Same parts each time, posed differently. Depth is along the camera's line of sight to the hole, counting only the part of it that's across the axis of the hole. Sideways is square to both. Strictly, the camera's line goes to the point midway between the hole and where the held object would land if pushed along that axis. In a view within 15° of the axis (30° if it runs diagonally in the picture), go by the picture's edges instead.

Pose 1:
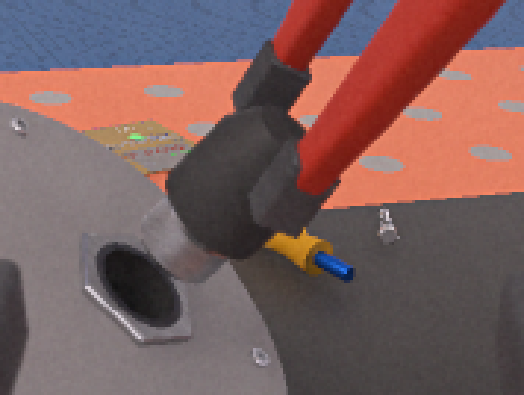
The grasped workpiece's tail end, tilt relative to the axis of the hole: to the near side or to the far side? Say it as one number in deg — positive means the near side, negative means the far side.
0.0
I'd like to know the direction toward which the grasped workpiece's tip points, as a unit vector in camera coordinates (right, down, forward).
[-0.65, 0.63, 0.43]
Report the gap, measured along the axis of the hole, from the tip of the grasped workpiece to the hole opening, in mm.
10 mm

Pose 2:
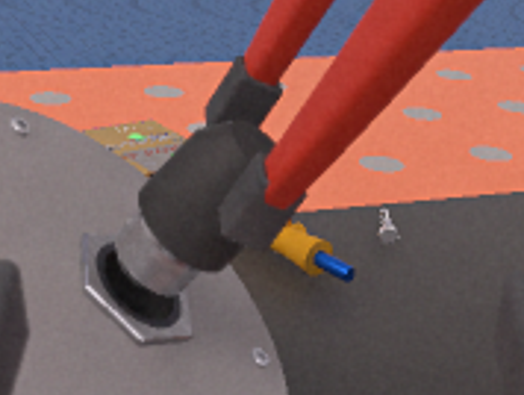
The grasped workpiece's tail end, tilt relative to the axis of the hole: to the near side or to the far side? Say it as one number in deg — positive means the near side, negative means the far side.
-0.7
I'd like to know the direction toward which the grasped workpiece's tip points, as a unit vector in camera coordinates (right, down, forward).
[-0.64, 0.64, 0.42]
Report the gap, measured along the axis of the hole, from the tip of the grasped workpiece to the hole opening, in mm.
3 mm

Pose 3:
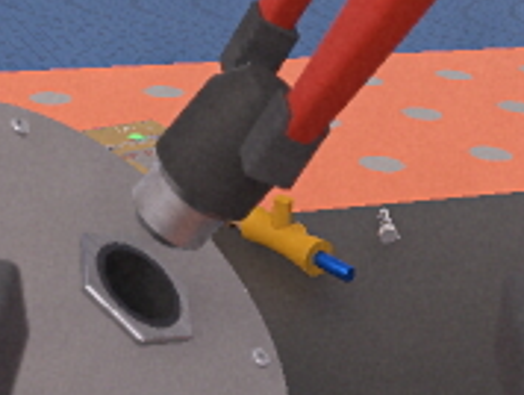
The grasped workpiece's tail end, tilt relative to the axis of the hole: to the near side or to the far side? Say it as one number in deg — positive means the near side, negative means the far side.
-5.2
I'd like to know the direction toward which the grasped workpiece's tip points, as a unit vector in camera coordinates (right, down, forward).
[-0.63, 0.69, 0.35]
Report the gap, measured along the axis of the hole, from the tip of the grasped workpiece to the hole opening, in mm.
14 mm

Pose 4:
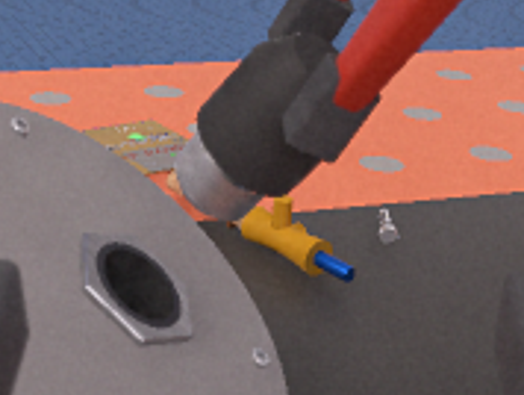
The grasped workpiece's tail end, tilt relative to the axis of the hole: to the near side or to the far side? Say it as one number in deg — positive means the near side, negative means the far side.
7.3
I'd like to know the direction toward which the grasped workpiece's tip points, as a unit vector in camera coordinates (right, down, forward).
[-0.59, 0.59, 0.55]
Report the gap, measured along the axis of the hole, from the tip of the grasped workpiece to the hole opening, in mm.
27 mm

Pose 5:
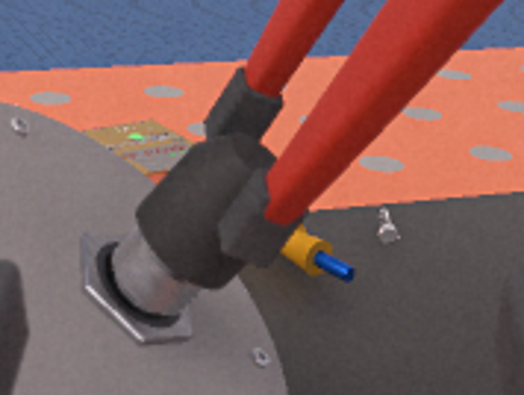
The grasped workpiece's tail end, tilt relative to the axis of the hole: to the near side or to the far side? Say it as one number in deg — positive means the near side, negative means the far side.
-3.4
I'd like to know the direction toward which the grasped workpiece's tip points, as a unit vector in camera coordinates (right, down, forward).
[-0.64, 0.67, 0.38]
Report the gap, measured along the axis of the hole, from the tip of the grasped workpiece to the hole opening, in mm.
3 mm

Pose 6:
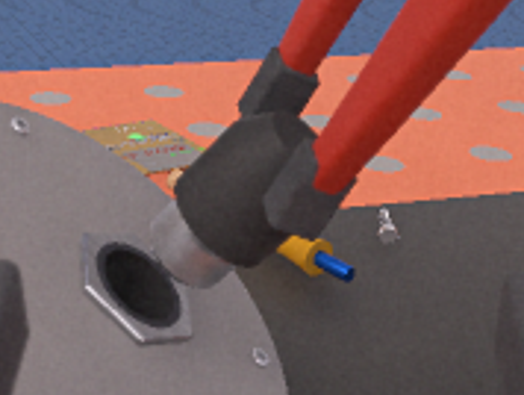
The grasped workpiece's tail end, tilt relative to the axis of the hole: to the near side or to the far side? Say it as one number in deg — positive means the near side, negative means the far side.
2.2
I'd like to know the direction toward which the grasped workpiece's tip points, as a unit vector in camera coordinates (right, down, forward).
[-0.65, 0.60, 0.47]
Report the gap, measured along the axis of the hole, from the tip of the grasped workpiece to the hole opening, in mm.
12 mm

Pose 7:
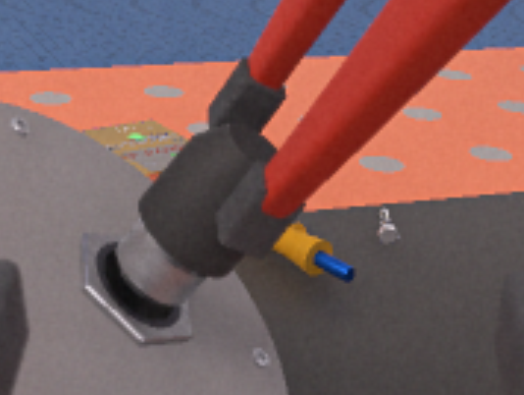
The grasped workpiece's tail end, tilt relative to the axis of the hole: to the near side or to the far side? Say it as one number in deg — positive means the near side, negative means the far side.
-3.3
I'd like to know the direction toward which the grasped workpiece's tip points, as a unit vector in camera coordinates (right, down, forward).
[-0.62, 0.69, 0.38]
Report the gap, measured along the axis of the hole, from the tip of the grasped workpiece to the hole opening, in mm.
3 mm

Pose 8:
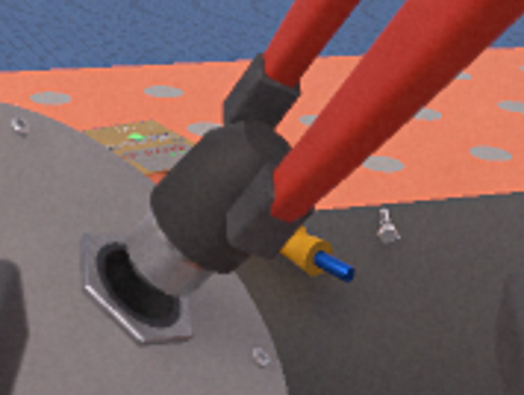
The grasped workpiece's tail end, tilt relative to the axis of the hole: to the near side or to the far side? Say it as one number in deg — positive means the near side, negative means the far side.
0.2
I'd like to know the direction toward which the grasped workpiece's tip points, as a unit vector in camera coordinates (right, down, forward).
[-0.64, 0.63, 0.44]
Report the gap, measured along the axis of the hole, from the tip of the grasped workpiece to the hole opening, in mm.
5 mm
